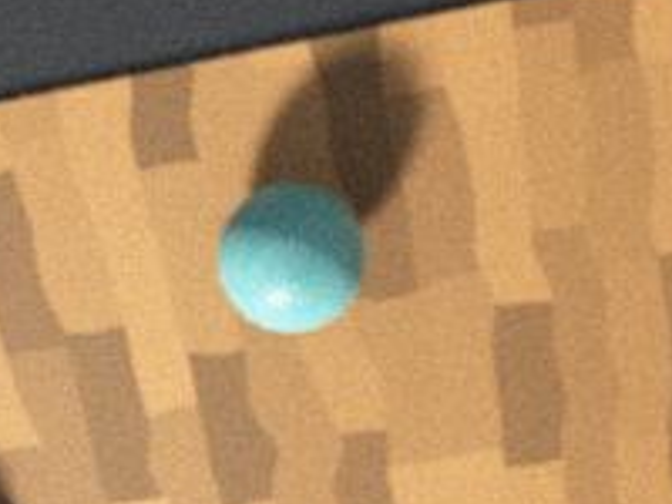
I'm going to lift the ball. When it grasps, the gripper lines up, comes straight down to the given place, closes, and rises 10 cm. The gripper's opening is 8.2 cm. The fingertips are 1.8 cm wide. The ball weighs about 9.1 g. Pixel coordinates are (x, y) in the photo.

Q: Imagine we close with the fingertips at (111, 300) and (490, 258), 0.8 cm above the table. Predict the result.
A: It's held firmly, and lifts cleanly.
